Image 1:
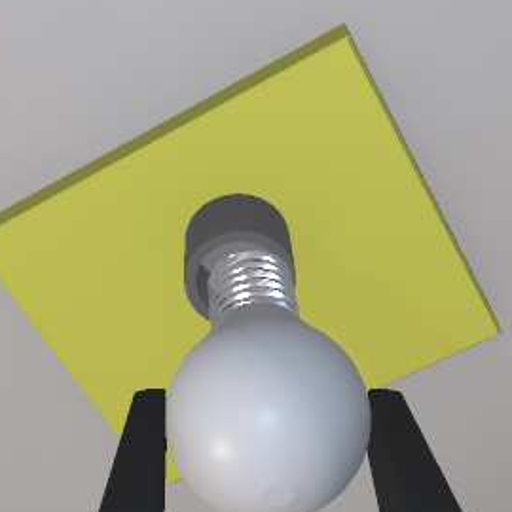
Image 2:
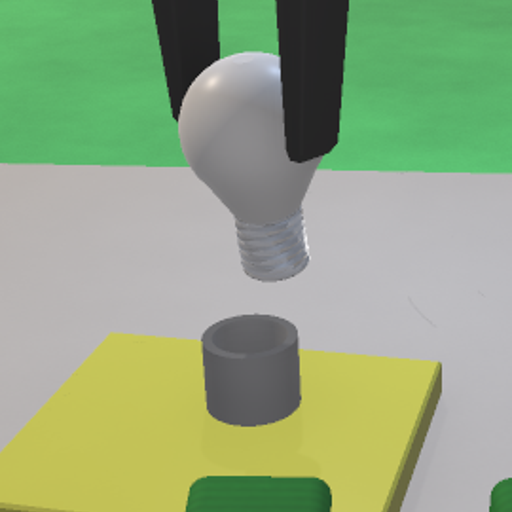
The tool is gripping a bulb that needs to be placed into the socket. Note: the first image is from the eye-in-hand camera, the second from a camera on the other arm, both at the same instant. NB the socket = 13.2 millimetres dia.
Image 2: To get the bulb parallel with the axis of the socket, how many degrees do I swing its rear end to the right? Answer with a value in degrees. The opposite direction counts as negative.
5
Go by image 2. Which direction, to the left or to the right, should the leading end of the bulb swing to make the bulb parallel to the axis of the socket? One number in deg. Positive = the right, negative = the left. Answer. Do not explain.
-5
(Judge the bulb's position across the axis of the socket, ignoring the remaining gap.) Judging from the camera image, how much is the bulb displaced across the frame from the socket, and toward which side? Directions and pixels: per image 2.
5.3 mm toward the right
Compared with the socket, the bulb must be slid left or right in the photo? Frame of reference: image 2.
Left
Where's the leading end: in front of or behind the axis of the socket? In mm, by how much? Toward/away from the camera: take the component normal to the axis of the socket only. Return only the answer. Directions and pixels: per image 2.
3.6 mm behind
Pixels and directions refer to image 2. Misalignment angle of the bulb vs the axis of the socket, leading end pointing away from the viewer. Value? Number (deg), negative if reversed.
8
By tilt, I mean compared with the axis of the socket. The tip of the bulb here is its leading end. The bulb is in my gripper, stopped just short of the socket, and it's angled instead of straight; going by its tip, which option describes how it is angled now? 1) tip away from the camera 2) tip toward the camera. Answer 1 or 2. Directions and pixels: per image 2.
1
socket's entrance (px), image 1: [240, 281]
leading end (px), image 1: [249, 281]
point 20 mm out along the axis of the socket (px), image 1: [245, 353]
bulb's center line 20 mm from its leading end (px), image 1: [262, 381]
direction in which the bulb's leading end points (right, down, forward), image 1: [-0.04, -0.64, 0.77]
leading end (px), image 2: [276, 264]
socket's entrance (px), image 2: [249, 335]
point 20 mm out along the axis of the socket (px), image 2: [243, 229]
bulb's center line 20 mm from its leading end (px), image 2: [259, 162]
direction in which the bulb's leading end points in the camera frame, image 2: [0.10, 0.88, 0.47]
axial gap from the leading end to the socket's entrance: 11.6 mm
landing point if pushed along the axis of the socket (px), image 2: [279, 324]
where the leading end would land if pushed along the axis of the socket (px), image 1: [246, 243]
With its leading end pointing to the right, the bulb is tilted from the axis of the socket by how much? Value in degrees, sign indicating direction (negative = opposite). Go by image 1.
-1
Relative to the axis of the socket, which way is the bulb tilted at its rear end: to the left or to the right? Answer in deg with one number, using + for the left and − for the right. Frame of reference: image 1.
-1
